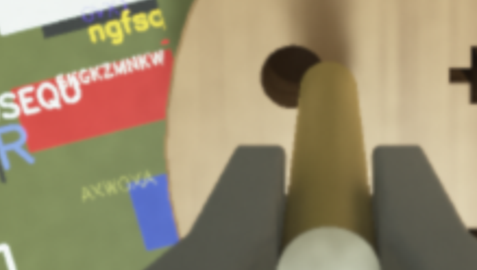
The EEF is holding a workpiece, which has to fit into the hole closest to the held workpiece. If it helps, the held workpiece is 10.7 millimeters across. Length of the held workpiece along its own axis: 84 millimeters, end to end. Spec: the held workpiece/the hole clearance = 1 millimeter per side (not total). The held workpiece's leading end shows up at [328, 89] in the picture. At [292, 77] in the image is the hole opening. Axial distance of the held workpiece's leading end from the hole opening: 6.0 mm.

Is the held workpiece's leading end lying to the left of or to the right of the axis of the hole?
right

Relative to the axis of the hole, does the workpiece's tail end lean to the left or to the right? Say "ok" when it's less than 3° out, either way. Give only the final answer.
ok

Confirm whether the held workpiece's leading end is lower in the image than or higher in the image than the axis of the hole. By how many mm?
lower, 1.0 mm

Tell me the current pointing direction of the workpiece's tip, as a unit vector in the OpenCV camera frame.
[0.00, -0.13, 0.99]

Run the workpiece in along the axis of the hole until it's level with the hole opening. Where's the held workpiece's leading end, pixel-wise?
[328, 82]

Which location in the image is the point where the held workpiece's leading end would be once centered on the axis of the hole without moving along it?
[291, 84]
